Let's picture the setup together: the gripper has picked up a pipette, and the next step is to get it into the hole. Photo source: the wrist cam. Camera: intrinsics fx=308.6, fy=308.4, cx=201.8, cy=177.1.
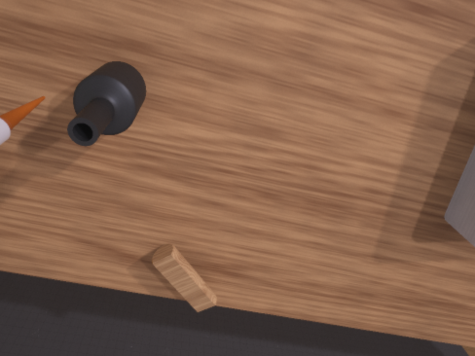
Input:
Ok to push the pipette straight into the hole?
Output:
Not yet. Shift the pipette 5.1 mm to the right and 22.8 mm toward the bottom of the picture. Then guide it straight in.
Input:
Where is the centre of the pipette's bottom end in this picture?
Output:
x=43, y=97
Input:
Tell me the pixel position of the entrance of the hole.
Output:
x=82, y=132
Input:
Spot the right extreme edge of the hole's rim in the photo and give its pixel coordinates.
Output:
x=92, y=132
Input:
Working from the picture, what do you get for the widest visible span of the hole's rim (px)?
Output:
21 px
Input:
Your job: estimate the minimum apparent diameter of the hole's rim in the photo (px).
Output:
17 px
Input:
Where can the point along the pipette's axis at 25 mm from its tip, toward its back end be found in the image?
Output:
x=11, y=118
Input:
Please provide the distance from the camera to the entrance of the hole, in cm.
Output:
16.5 cm
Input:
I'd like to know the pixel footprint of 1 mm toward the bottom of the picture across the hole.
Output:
1.9
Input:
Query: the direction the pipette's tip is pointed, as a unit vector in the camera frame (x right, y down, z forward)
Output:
[-0.01, -0.51, 0.86]
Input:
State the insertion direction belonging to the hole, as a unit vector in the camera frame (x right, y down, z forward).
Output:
[-0.01, -0.51, 0.86]
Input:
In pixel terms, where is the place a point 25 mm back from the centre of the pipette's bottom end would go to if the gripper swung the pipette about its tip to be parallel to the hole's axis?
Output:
x=11, y=118
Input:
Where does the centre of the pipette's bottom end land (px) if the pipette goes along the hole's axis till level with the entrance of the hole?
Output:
x=61, y=85
